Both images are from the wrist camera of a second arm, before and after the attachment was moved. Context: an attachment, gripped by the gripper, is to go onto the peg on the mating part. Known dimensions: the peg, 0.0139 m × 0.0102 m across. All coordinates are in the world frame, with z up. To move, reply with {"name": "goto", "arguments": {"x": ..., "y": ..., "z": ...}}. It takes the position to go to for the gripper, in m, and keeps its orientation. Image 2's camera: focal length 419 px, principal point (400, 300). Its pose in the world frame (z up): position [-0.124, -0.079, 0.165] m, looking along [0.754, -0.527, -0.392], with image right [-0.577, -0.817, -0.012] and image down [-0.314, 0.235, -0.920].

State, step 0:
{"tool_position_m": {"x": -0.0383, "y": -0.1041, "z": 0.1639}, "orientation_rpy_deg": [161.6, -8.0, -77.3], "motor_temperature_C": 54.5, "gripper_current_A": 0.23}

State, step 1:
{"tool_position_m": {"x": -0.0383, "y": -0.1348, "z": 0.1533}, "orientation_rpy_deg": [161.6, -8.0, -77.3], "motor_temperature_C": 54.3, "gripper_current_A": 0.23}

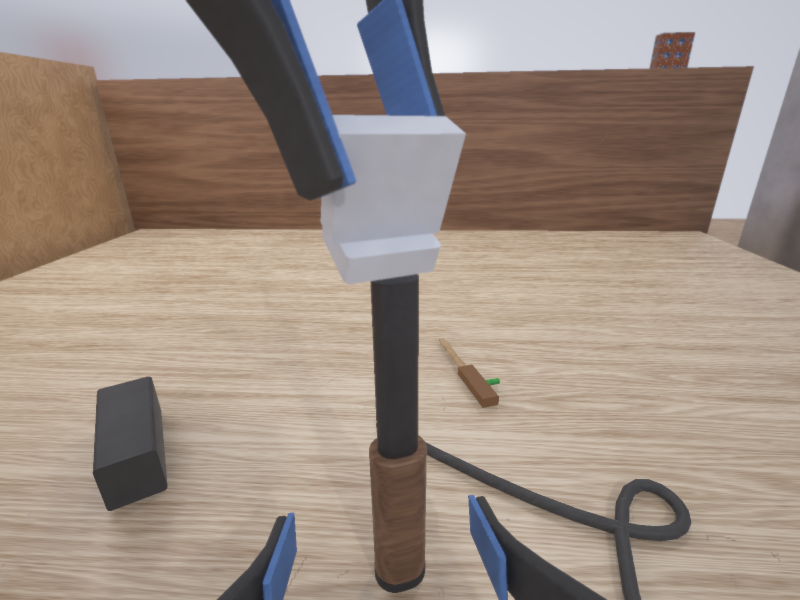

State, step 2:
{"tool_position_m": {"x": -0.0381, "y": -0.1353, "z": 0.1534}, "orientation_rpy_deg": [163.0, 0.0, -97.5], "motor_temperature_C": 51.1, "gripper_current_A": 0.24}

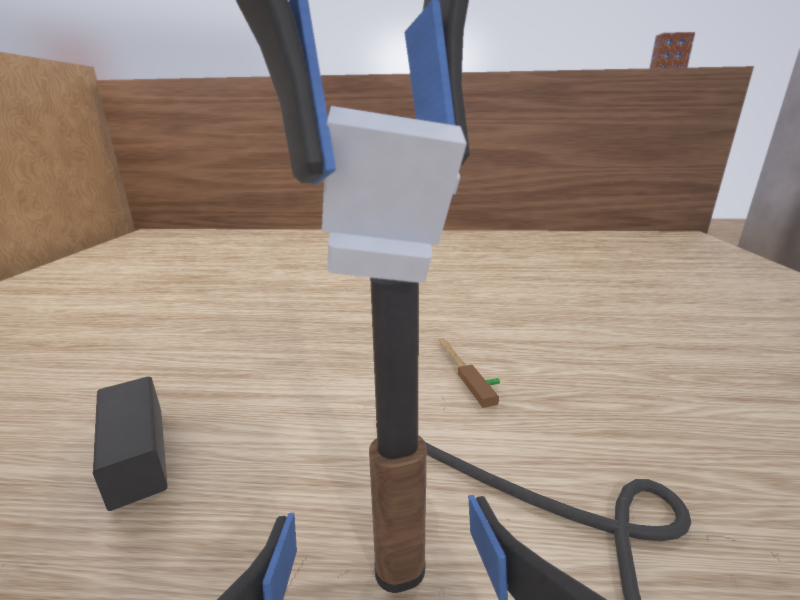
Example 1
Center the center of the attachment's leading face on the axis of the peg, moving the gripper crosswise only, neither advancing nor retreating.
{"name": "goto", "arguments": {"x": -0.0387, "y": -0.1404, "z": 0.1534}}
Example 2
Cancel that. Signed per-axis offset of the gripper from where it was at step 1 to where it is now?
{"x": 0.0002, "y": -0.0005, "z": 0.0001}
